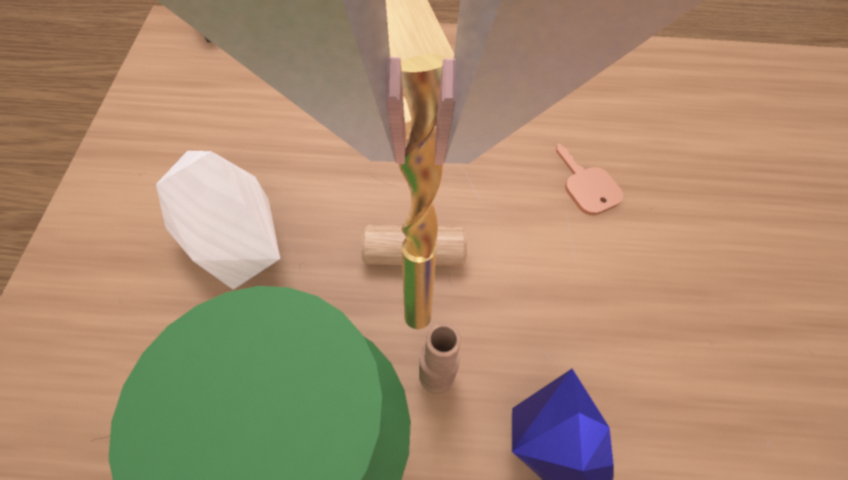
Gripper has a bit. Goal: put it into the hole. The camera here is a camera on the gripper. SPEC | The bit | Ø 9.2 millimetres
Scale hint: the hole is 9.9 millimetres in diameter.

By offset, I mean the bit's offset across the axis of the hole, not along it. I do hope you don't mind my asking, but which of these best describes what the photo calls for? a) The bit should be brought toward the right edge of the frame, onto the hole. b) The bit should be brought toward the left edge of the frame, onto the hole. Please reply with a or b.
a

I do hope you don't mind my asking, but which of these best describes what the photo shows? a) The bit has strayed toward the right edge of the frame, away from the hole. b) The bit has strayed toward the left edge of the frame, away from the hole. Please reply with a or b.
b

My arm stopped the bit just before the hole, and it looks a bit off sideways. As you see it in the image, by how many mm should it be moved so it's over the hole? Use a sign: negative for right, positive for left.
-10 mm

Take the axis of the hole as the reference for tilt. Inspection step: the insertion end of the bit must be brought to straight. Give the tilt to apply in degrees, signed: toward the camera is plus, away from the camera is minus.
-5°

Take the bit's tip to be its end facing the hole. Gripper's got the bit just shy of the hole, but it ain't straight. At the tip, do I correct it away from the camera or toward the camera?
Away

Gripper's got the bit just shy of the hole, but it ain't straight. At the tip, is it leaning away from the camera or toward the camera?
Toward
